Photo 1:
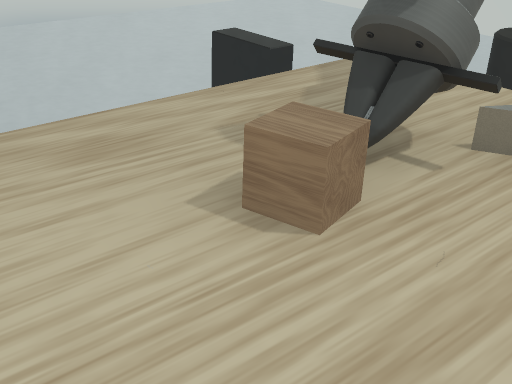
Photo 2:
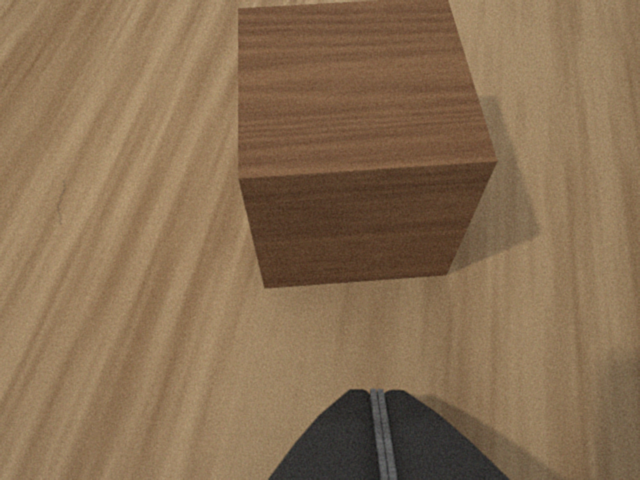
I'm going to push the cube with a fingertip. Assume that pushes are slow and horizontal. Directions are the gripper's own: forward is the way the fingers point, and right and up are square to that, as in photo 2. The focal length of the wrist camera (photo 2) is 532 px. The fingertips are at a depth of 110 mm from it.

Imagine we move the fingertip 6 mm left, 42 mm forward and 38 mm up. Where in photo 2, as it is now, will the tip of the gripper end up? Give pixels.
(347, 181)

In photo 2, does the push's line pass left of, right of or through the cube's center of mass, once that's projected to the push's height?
Through it

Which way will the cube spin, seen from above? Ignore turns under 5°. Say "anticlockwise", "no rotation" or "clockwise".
no rotation

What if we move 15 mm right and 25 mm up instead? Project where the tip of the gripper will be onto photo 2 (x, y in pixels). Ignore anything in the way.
(462, 291)
